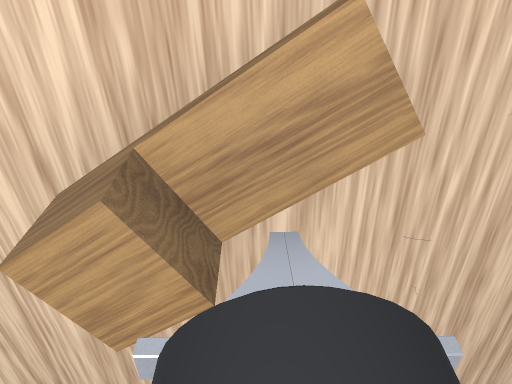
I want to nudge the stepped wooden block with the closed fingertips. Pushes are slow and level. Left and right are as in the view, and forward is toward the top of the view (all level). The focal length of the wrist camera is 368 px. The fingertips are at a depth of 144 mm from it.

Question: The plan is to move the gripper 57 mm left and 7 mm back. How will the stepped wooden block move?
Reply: It slides, and turns clockwise by about 30° (seen from above).
